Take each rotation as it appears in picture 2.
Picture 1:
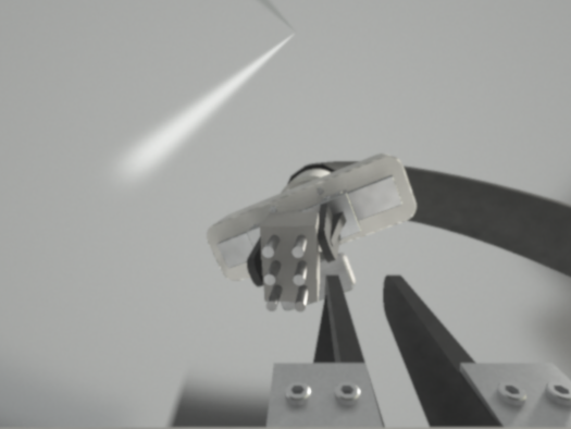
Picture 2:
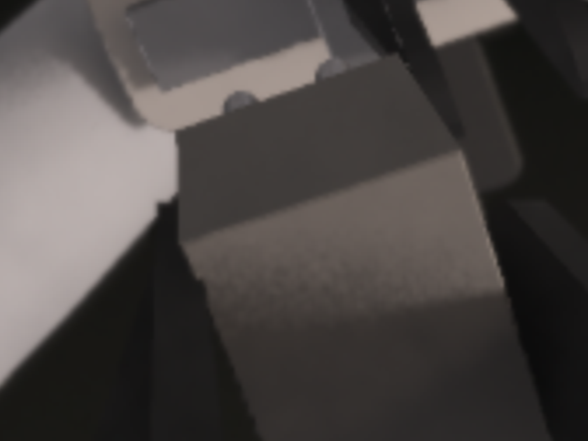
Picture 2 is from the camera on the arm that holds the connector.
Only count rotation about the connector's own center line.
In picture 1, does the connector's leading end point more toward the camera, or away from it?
toward
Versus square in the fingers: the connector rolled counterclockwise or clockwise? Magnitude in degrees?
counterclockwise, 21 deg
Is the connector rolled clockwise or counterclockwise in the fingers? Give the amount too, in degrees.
counterclockwise, 21 deg
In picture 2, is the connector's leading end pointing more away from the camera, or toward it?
away
